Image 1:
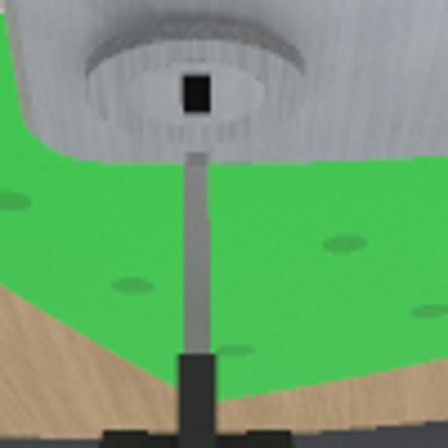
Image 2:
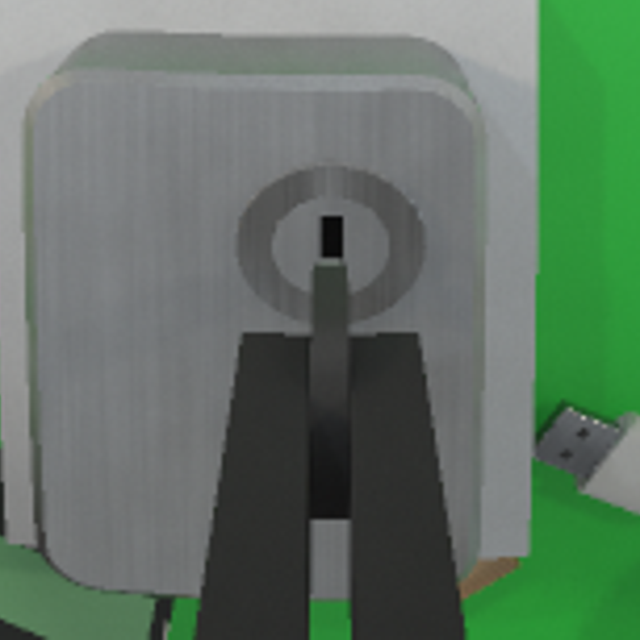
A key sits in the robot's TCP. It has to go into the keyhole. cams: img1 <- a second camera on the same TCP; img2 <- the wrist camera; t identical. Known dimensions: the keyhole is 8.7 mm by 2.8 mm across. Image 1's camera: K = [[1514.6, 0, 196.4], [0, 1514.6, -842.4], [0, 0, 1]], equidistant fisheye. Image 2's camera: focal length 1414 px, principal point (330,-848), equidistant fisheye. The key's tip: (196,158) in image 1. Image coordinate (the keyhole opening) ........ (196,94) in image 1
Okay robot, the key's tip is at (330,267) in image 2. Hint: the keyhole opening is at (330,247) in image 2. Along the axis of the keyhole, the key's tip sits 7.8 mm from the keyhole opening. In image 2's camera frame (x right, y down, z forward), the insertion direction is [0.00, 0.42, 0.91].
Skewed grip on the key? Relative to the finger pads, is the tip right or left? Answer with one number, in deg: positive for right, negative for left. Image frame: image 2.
0
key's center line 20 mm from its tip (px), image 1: (196,334)
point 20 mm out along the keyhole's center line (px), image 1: (196,263)
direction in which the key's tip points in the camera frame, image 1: [0.00, -0.42, 0.91]
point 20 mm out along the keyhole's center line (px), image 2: (331,303)
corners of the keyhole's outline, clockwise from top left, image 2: (319,216), (342,216), (342,277), (319,277)
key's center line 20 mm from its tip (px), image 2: (330,328)
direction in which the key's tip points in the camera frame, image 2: [0.00, 0.42, 0.91]
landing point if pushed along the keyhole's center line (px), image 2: (330,247)
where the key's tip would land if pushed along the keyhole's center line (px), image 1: (196,94)
